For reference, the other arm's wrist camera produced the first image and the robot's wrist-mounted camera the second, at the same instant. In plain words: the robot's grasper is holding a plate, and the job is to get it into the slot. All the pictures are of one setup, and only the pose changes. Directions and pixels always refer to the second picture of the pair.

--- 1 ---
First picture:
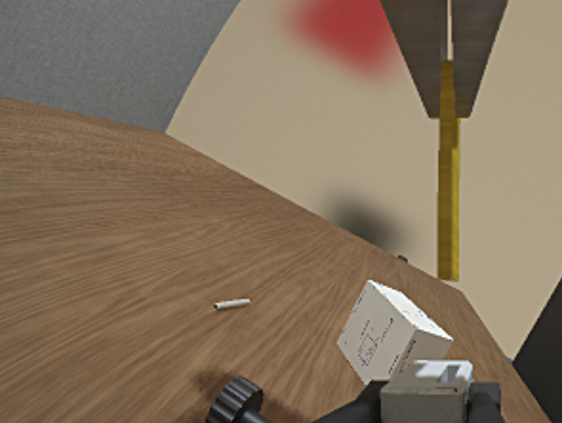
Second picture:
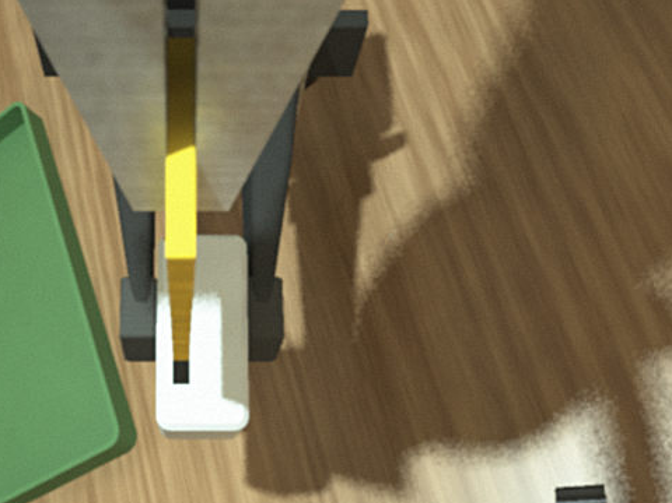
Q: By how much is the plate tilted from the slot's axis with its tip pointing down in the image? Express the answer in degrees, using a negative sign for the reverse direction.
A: 0

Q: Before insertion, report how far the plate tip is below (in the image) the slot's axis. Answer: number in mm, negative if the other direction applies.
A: 0

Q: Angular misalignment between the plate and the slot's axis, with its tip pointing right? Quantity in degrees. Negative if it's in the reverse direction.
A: 0

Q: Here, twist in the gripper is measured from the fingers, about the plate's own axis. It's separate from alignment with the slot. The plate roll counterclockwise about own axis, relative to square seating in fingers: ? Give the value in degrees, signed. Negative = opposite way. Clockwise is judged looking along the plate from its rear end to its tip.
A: 0
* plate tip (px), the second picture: (181, 293)

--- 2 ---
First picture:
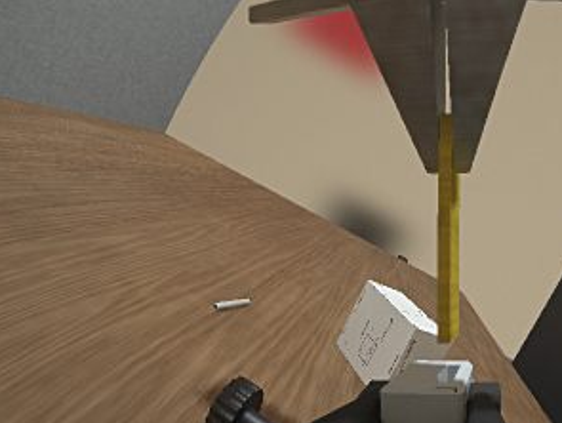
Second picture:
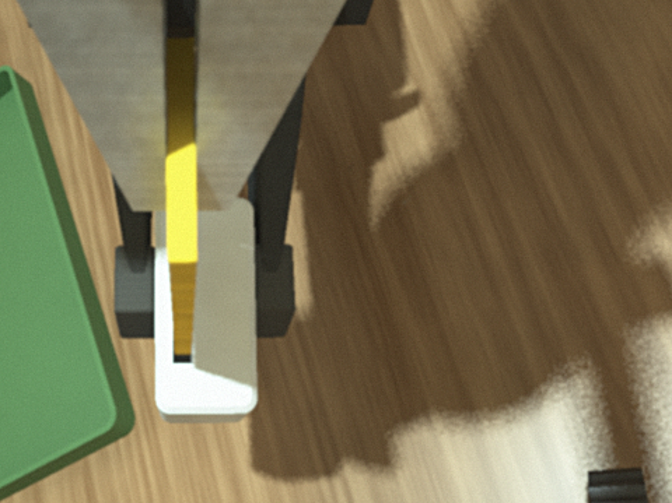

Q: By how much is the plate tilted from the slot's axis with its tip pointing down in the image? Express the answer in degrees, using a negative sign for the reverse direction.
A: 0

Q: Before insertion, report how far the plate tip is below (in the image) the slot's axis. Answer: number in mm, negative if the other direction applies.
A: 0

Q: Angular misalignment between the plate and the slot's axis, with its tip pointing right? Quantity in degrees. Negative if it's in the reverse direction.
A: 0

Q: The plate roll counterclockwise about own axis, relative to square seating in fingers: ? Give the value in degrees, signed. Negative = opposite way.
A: 1
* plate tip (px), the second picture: (182, 286)

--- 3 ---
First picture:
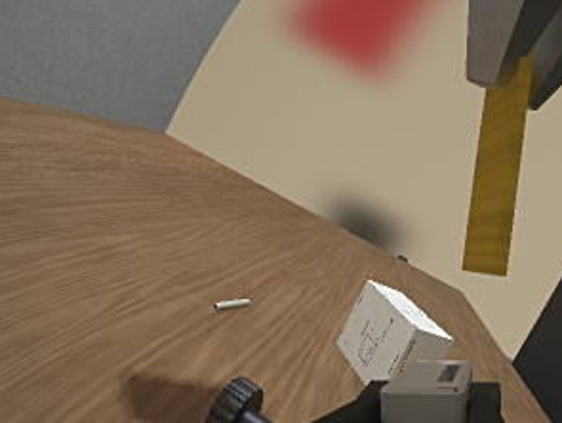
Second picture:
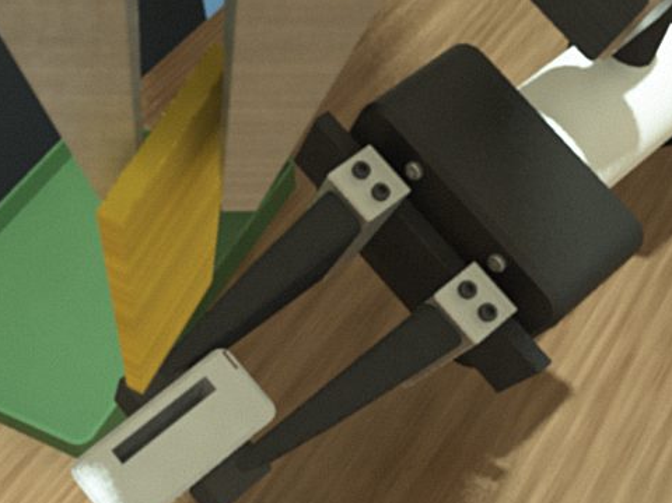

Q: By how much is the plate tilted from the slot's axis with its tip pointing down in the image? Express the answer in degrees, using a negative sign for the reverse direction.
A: 7

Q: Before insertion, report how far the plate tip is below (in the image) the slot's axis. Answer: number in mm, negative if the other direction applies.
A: -14

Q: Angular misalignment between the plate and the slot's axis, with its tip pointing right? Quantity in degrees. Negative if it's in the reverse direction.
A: 2

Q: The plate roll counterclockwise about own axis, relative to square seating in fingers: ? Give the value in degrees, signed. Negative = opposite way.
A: -30
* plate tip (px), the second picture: (170, 333)
